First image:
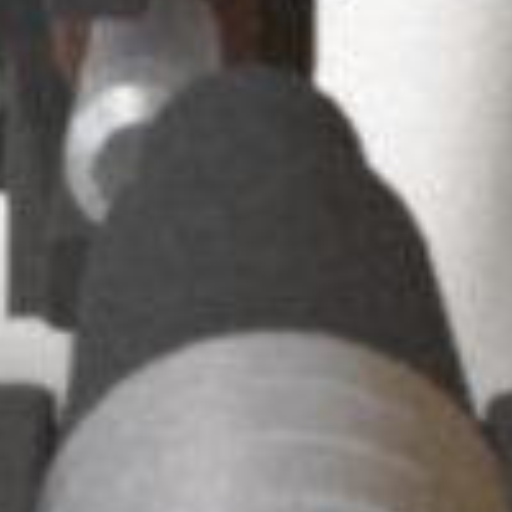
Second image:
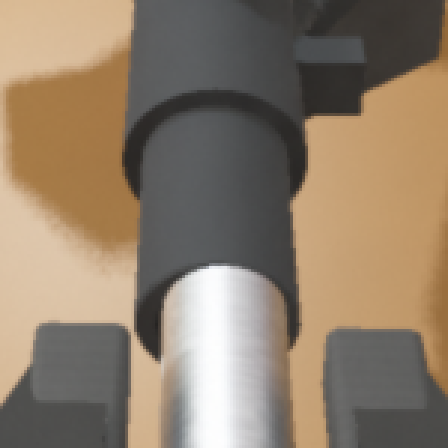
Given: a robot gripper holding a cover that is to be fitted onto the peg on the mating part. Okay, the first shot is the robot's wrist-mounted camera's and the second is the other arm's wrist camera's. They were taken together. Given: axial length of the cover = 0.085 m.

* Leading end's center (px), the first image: (253, 179)
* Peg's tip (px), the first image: (142, 169)
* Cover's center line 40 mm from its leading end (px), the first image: (266, 405)
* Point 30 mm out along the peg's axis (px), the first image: (127, 320)
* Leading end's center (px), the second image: (217, 325)
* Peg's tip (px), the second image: (224, 294)
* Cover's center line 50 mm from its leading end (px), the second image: (213, 28)
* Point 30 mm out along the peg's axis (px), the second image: (220, 93)
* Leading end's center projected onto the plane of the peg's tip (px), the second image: (217, 353)
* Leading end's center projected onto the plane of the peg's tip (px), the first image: (252, 164)

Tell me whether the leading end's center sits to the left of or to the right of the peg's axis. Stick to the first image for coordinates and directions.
Right

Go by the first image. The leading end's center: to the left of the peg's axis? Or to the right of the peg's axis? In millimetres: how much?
Right, 7.6 mm
